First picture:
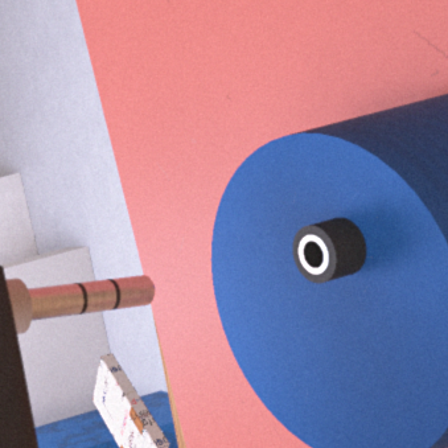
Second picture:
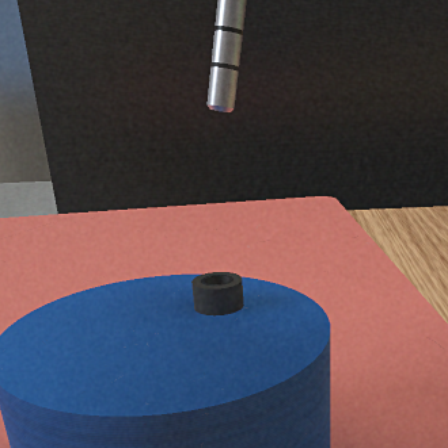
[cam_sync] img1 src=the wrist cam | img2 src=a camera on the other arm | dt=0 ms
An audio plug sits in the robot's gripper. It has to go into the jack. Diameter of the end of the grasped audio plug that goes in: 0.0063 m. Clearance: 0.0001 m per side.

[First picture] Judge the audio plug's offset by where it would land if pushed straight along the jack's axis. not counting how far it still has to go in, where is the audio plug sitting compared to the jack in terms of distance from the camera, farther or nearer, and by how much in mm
nearer, 4 mm

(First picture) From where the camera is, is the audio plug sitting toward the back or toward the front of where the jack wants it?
front
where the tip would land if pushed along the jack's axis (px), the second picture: [232, 275]
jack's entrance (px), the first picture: [313, 254]
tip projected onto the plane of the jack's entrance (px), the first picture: [324, 240]
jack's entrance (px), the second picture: [216, 280]
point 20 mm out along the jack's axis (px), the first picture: [230, 277]
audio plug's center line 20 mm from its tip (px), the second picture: [230, 16]
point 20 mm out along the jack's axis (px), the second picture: [210, 202]
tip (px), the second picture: [220, 111]
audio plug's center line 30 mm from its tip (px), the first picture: [18, 306]
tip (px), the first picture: [148, 289]

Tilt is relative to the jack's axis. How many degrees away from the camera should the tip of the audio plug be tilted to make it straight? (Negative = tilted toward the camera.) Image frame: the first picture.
-12°

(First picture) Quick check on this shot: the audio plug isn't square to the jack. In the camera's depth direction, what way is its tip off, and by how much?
Away from the camera, 12°

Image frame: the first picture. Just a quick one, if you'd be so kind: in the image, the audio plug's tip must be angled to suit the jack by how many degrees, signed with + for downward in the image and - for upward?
-7°

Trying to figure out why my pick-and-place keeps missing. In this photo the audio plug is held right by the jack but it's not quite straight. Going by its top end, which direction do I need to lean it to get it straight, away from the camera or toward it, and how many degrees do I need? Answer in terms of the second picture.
Toward the camera, 8°
